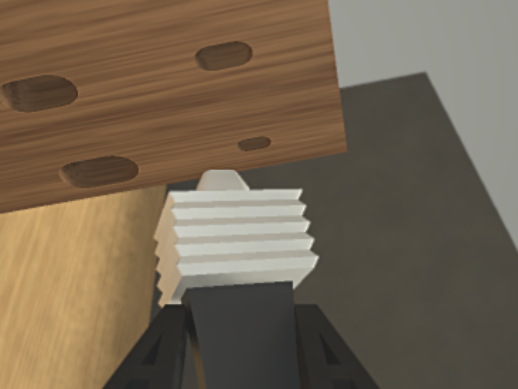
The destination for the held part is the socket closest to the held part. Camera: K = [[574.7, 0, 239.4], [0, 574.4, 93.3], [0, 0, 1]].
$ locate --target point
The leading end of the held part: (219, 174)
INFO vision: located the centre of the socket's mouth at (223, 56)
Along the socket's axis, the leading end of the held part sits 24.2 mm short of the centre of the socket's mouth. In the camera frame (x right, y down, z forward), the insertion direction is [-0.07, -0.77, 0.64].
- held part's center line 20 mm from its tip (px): (232, 262)
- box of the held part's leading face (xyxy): [202, 169, 236, 179]
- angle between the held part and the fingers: 42°
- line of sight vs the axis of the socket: 46°
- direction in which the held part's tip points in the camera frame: [-0.15, -0.80, 0.58]
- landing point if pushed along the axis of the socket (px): (214, 90)
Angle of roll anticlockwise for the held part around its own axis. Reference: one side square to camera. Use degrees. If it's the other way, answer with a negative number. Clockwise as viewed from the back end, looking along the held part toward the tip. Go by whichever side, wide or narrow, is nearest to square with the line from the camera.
-17
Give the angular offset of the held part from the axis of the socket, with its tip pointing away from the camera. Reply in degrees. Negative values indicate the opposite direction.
-4
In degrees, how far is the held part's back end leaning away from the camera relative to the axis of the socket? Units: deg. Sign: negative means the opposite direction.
4
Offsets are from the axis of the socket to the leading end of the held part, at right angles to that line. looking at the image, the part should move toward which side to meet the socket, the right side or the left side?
the right side
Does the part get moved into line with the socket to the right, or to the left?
right
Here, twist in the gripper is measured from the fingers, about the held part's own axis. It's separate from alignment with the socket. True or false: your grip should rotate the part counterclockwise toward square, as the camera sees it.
True
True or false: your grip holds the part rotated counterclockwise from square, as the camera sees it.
False
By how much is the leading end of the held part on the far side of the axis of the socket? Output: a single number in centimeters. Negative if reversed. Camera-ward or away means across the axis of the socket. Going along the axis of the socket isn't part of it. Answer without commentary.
1.20
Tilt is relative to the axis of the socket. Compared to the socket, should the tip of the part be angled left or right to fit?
Right.
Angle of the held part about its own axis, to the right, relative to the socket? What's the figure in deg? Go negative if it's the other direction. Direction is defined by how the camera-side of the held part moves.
27
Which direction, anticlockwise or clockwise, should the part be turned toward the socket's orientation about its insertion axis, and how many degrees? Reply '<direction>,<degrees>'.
anticlockwise,27
